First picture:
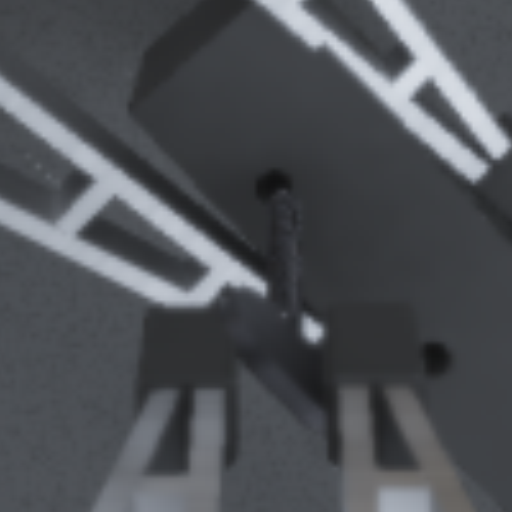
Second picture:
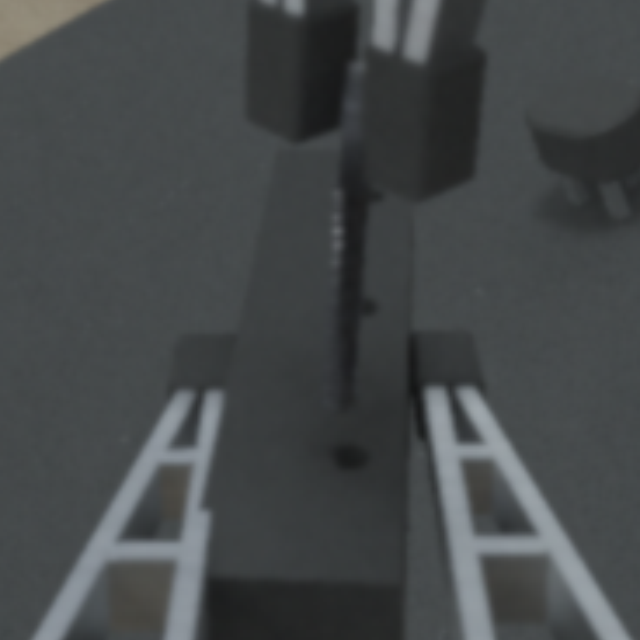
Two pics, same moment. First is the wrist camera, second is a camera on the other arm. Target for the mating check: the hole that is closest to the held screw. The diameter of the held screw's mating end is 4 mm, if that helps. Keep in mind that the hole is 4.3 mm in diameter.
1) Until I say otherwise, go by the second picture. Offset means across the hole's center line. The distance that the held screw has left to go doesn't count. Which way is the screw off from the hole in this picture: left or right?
left

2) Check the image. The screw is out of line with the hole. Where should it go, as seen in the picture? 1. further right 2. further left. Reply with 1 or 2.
1

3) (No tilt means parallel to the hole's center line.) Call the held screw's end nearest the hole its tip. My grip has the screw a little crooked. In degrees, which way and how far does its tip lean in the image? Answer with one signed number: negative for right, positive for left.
4°

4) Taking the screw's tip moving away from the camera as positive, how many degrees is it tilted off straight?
-5°
